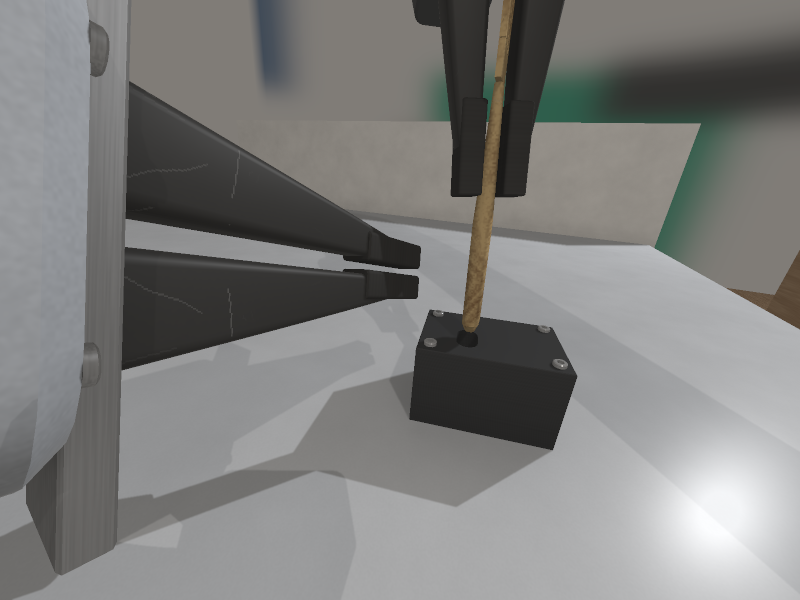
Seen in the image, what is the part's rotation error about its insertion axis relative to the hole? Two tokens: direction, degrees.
clockwise 7

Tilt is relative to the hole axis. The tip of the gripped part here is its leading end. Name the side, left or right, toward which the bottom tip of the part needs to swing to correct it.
left

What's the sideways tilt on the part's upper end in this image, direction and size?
Left, 2°

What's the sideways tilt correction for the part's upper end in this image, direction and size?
Right, 2°

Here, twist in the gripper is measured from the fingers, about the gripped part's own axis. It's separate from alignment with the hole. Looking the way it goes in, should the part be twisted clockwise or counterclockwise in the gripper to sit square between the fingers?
It should be twisted counterclockwise in the gripper.
